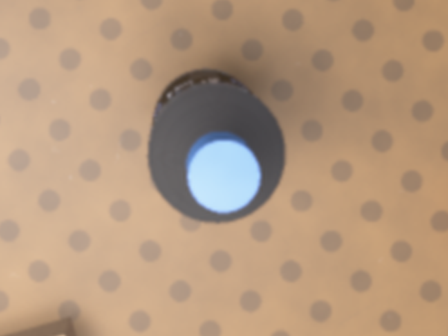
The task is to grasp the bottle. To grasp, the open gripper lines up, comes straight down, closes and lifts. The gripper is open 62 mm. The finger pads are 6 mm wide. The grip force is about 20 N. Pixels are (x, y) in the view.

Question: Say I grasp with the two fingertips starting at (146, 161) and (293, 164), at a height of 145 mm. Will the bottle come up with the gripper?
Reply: Yes
